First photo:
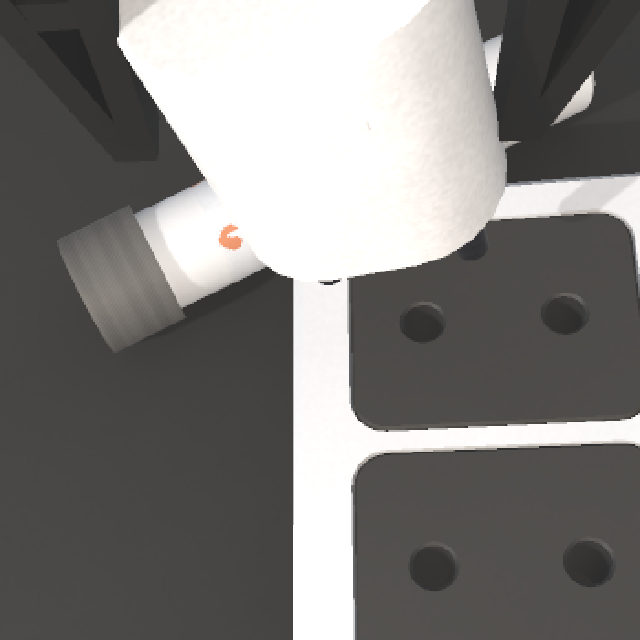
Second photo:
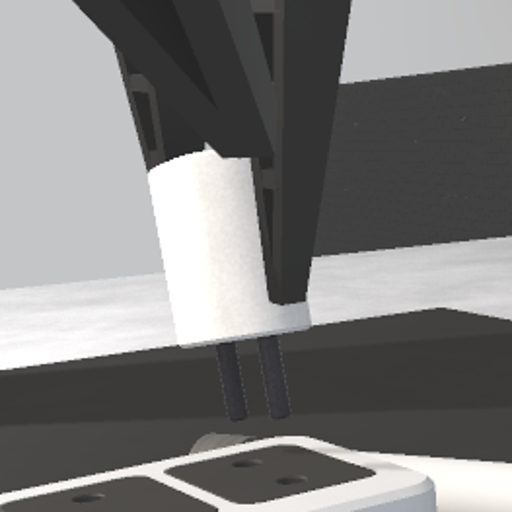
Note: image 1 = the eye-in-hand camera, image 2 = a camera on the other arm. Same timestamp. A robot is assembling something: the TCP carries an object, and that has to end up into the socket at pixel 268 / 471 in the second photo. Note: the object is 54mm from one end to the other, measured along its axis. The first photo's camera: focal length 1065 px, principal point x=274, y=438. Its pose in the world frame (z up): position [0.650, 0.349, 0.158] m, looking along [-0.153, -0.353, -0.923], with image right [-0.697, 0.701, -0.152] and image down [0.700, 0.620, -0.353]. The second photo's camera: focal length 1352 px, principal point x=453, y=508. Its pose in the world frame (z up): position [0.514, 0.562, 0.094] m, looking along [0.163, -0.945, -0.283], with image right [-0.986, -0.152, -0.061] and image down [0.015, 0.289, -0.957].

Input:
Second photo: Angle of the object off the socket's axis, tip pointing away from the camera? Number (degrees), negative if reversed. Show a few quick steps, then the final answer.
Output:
If it were straight, the object would be seen about 78° from end-on
It's seen about 87° from end-on
Its tail end leans 87 - 78 = 9° further from the camera, so its tip points nearer to the camera
Answer: -9
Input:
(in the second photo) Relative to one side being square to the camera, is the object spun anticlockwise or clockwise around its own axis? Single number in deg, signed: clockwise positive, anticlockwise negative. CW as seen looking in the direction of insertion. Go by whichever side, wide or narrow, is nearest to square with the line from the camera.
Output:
-27
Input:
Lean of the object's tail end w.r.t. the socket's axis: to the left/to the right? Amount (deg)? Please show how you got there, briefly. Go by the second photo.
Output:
Tip at x=259, y=419
50 mm back along its center line: x=217, y=177
If it were straight, that would be at x=233, y=174
The difference has a component of 17.1 px to the left
At about 5.02 px/mm, that's 17.1 / 5.02 = 3.4 mm
Its tail end leans asin(3.4 / 50) = 4° that way, so its tip points to the right
Answer: Left, 4°
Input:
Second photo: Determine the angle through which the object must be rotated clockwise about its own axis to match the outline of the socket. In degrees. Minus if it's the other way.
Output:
1
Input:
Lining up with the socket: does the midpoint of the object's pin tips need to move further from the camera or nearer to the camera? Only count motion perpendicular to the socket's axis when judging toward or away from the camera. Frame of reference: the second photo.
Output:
Nearer
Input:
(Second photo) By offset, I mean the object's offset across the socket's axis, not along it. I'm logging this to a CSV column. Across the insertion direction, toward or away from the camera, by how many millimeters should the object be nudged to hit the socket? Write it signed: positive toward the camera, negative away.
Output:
13.1
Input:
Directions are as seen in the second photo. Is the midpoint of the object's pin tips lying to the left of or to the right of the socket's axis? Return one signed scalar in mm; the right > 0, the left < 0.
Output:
-0.8
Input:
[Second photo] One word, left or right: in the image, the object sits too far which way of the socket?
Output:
left
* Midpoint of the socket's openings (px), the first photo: x=493, y=317
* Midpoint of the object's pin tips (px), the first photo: x=400, y=260
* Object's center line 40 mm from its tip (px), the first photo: x=316, y=61
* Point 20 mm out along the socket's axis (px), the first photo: x=499, y=240
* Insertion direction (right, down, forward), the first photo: [0.15, 0.35, 0.92]
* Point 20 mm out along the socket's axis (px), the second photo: x=258, y=373
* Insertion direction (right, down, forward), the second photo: [0.06, 0.96, 0.28]
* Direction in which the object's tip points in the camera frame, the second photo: [0.15, 0.98, 0.15]
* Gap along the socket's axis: 8.0 mm
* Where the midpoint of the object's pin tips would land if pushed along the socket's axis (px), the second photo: x=263, y=456
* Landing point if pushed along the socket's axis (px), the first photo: x=403, y=290
